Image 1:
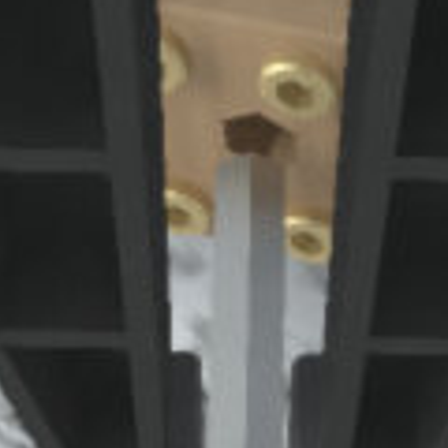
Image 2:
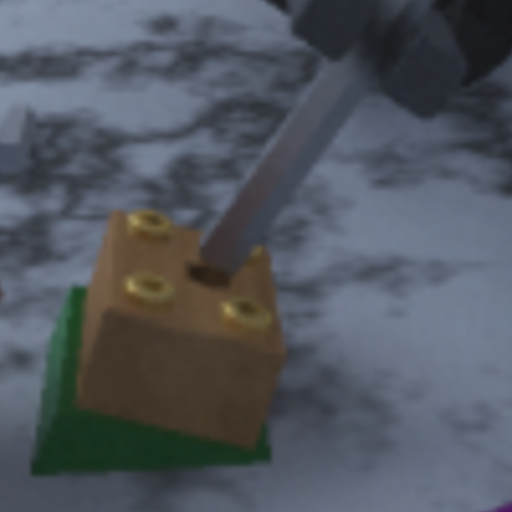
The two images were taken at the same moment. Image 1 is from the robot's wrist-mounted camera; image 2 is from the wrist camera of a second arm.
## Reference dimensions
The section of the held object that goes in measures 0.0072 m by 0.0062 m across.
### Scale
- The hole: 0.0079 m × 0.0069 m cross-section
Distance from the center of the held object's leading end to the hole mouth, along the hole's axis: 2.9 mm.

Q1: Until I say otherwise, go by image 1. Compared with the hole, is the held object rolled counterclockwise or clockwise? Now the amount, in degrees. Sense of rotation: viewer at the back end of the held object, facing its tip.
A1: 5° clockwise
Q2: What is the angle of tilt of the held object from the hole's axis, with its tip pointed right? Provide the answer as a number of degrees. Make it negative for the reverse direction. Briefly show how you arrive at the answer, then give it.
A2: Tip at (250, 174)
20 mm back along its center line: (247, 360)
If it were straight, that would be at (180, 353)
The difference has a component of 64.5 px right
At about 11.82 px/mm, that's 64.5 / 11.82 = 5.5 mm
Its back end leans asin(5.5 / 20) = 16° that way, so its tip points left
Answer: -16
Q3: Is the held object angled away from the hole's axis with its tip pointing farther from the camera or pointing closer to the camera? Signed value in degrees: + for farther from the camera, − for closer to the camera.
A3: 5
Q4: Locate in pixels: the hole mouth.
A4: (260, 141)
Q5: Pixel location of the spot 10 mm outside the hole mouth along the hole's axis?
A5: (226, 227)
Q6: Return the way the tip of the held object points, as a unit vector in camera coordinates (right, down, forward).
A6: [0.01, -0.87, 0.49]
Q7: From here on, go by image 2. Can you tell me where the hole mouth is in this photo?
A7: (209, 276)
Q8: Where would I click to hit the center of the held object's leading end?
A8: (215, 261)
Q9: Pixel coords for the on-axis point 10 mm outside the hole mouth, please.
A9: (230, 212)
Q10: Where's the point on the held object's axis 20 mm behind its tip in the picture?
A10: (297, 145)
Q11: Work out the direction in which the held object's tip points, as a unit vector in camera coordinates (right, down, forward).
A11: [-0.56, 0.80, 0.22]
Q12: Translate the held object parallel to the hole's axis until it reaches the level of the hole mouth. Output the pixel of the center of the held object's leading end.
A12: (209, 279)
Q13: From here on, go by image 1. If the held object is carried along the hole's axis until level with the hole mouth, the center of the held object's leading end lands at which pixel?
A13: (260, 149)
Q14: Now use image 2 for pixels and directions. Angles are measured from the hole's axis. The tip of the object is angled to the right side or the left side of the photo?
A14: It is angled to the left side.
